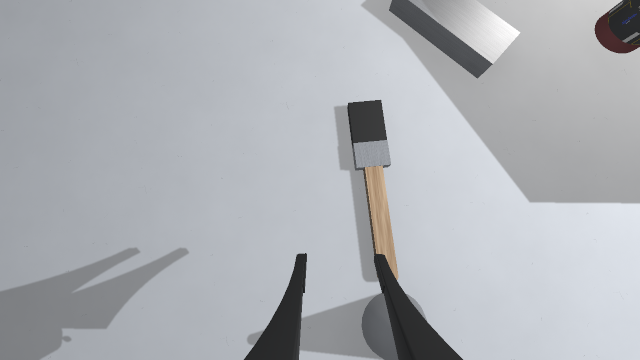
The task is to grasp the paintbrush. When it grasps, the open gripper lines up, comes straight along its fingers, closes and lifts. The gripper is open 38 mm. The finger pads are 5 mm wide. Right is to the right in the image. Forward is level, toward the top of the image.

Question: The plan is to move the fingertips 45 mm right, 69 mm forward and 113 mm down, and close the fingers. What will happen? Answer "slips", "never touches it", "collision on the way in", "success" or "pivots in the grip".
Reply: success

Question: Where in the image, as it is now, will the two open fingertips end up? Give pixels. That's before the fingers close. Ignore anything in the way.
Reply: (356, 175) and (393, 176)

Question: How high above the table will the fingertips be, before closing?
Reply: 9 mm
